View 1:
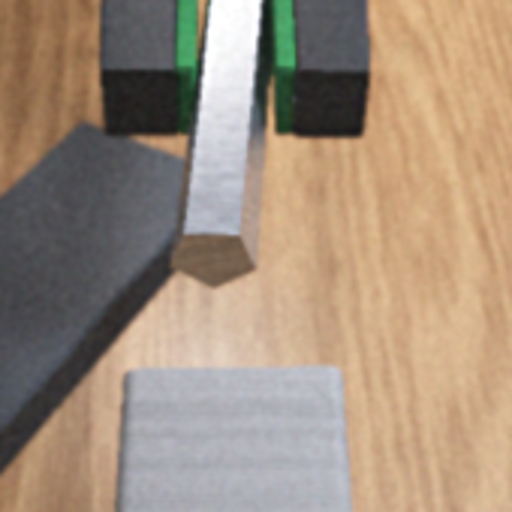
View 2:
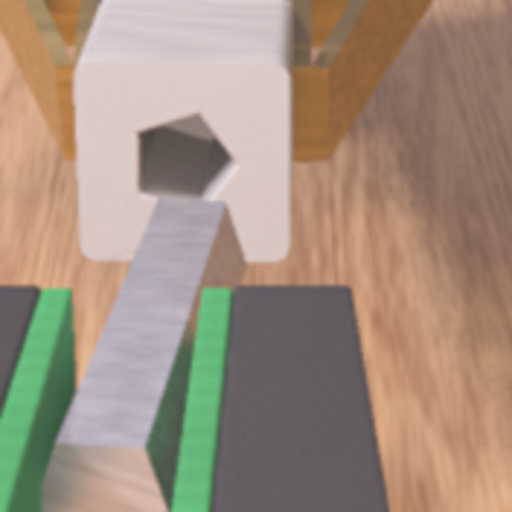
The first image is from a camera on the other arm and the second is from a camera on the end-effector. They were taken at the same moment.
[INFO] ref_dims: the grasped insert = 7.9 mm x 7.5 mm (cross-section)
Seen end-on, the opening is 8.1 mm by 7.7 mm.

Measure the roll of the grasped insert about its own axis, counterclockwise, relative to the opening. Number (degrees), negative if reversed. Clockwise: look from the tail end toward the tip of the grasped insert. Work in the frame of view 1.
-19

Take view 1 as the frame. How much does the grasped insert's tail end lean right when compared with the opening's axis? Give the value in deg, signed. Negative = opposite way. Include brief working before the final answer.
Tip at [213, 259]
30 mm back along its center line: [235, 48]
If it were straight, that would be at [214, 45]
The difference has a component of 20.6 px right
At about 9.49 px/mm, that's 20.6 / 9.49 = 2.2 mm
Its tail end leans asin(2.2 / 30) = 4° that way, so its tip points left
Final answer: 4
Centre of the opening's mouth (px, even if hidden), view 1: [233, 427]
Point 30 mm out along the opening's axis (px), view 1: [231, 166]
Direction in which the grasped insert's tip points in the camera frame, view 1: [-0.04, 0.74, -0.67]
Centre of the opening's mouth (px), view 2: [183, 164]
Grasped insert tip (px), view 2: [192, 244]
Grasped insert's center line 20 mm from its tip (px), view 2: [152, 356]
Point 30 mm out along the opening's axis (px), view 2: [156, 305]
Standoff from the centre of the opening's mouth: 18.1 mm
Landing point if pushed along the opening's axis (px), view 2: [204, 164]
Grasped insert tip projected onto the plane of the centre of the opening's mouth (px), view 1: [212, 428]
